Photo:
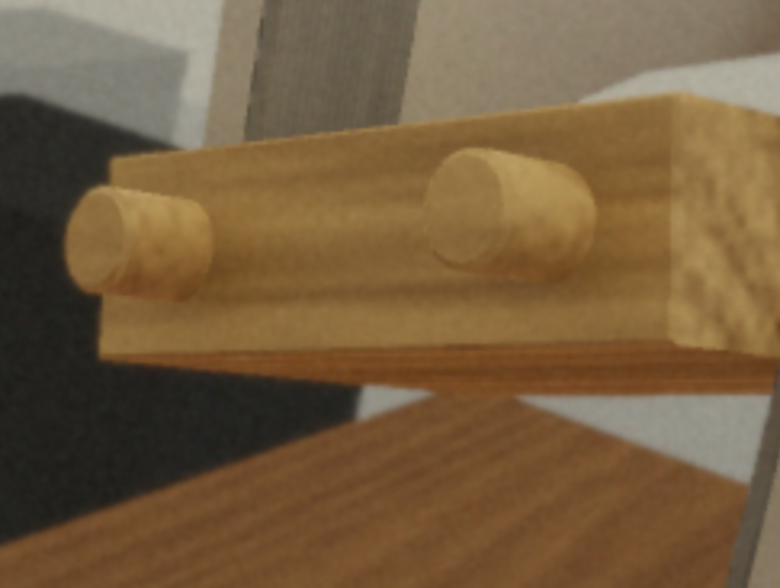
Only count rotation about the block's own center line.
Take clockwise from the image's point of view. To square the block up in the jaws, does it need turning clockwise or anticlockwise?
Clockwise

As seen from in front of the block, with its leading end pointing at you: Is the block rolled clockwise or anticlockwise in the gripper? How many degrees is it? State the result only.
Anticlockwise, 29°

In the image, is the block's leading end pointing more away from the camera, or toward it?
Toward
